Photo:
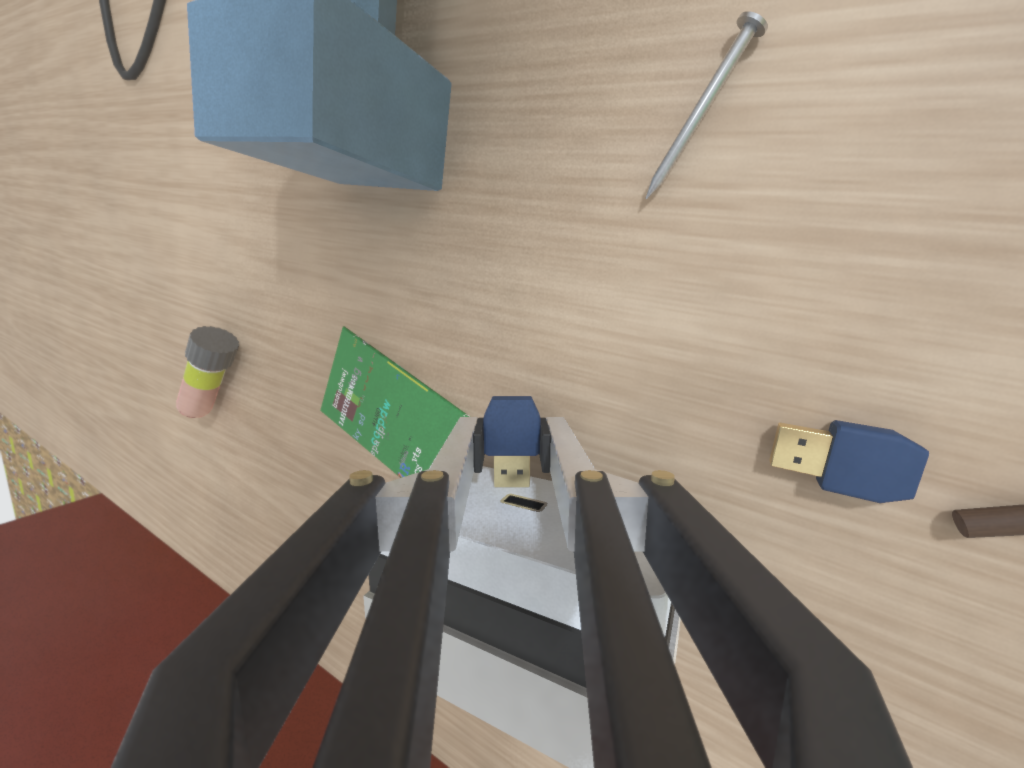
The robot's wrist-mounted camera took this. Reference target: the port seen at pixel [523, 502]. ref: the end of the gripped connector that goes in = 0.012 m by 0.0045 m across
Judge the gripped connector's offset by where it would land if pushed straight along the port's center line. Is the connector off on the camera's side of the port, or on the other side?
the other side
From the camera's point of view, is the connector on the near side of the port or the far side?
The far side.
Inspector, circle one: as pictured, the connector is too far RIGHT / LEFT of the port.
Left
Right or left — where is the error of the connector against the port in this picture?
Left
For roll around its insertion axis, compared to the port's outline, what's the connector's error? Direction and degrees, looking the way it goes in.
Counterclockwise 27°
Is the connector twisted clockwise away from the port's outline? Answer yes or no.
No
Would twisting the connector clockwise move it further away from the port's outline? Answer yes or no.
No
